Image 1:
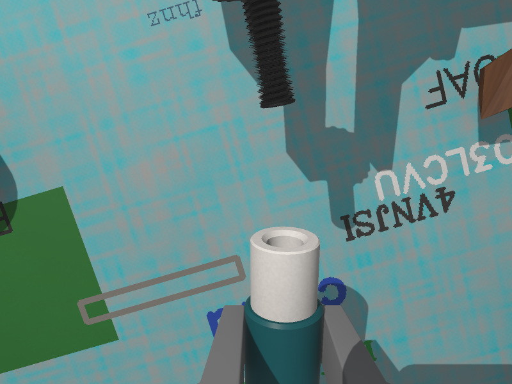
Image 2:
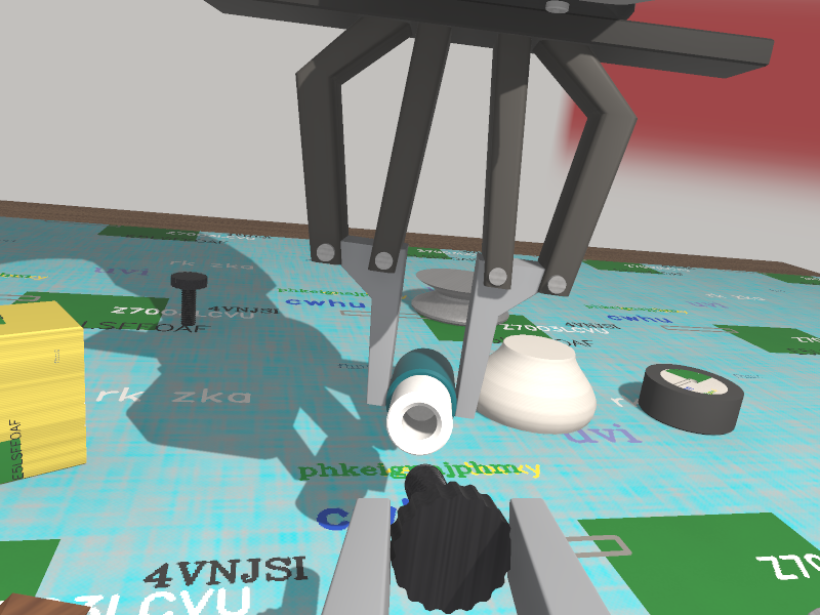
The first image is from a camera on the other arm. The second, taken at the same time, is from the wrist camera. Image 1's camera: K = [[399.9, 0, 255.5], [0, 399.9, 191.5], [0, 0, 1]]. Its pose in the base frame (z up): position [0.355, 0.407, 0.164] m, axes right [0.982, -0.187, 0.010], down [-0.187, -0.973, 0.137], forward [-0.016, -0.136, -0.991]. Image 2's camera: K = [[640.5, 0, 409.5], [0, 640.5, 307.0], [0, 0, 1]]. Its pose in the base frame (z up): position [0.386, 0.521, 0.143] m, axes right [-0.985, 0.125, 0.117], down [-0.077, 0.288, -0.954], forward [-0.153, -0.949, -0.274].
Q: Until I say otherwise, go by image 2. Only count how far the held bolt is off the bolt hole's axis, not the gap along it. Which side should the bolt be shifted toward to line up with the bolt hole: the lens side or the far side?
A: the lens side
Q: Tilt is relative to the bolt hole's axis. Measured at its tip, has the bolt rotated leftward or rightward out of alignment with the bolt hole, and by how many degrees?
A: Leftward, 11°
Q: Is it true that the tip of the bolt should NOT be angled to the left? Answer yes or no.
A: yes
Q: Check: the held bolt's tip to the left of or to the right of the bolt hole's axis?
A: Right
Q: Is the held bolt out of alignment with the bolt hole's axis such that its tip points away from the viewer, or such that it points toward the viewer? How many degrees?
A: Away, 1 degree
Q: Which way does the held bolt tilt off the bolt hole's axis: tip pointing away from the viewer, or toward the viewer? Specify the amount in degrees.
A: Away, 1 degree
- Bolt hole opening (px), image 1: [285, 238]
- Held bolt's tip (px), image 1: [277, 104]
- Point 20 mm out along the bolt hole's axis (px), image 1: [286, 152]
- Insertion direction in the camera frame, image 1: [0.00, 0.96, 0.27]
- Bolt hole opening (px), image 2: [419, 424]
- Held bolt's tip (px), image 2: [423, 482]
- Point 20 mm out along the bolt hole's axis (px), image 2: [416, 454]
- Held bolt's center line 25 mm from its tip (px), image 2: [450, 545]
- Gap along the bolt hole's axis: 30.1 mm
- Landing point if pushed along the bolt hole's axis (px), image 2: [426, 431]
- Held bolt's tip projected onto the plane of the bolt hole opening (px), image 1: [276, 235]
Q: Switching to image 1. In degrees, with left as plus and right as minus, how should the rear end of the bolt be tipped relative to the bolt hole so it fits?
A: -10°
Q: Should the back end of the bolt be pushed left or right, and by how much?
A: Right, 10°
